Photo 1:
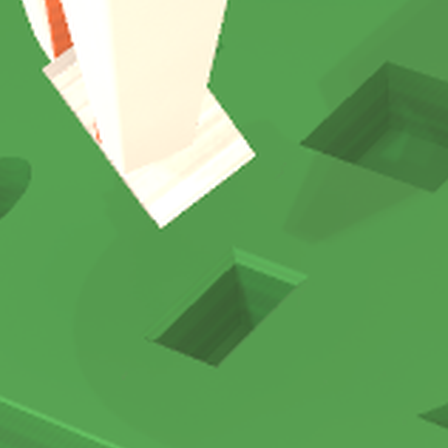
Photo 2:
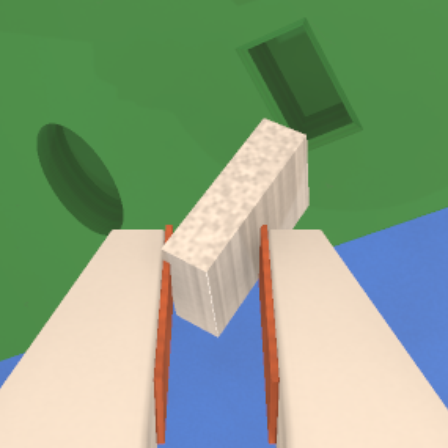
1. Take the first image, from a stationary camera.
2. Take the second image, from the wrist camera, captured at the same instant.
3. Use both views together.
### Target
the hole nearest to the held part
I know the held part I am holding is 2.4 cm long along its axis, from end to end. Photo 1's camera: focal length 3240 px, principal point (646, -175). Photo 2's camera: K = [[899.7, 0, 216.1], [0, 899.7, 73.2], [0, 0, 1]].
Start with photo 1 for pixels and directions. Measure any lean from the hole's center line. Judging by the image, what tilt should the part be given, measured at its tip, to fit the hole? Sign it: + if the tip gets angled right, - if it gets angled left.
-28°
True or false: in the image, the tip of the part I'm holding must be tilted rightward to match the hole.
False
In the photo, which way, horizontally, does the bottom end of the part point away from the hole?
Right
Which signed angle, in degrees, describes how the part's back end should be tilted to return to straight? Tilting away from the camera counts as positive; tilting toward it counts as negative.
-14°
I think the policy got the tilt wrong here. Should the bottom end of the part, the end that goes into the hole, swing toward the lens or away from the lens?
away
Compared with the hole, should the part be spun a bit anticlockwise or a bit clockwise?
anticlockwise
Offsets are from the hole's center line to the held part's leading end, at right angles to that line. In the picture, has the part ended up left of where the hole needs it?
Yes
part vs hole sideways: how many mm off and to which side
1.4 mm, left
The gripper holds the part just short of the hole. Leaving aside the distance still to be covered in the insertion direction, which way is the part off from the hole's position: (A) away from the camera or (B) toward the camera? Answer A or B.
B
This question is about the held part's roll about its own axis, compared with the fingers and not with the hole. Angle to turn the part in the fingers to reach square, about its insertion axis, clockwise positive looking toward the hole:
+6°
